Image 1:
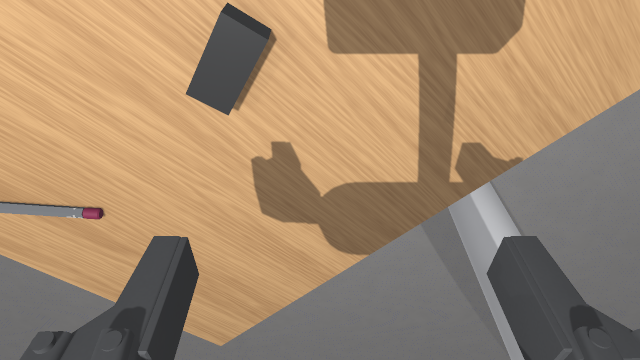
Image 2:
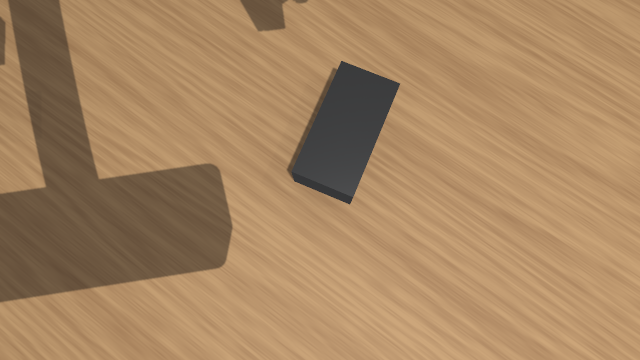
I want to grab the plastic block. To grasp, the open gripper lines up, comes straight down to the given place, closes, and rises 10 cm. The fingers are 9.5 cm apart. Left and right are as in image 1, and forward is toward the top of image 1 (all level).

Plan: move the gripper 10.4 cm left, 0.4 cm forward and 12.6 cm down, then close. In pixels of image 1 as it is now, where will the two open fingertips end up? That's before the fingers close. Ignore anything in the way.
[66, 79] and [233, 80]

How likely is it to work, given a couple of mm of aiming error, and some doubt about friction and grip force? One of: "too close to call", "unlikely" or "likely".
unlikely

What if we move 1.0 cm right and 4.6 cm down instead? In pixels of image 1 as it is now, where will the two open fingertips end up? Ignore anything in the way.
[247, 167] and [475, 168]

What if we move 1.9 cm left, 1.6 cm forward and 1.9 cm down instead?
[138, 180] and [427, 180]

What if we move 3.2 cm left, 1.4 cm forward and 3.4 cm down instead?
[120, 159] and [382, 160]

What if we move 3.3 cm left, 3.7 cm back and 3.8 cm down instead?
[159, 243] and [367, 243]
